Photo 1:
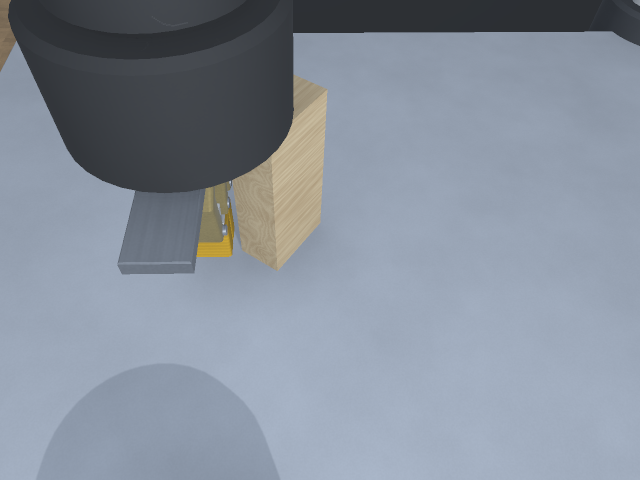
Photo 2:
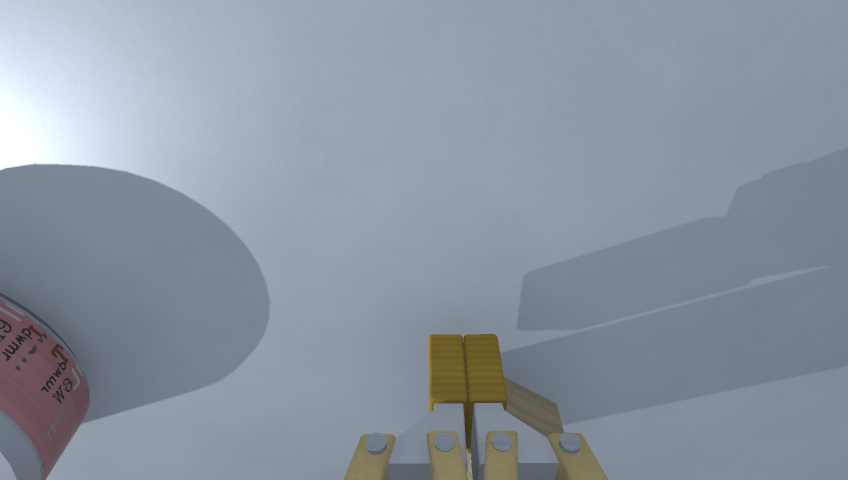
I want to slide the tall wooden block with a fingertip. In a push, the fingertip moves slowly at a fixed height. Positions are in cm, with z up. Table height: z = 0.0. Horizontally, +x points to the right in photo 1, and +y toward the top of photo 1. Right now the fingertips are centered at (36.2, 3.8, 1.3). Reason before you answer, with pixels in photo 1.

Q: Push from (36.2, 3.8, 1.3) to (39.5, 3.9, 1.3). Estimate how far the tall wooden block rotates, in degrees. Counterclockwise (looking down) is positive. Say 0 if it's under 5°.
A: Center of mass: (279, 178)
Path: (209, 241) to (277, 240)
Looking along the push, its line passes 1.3 cm right of the center of mass.
Pushing on the right turns it counterclockwise.
Answer: 36
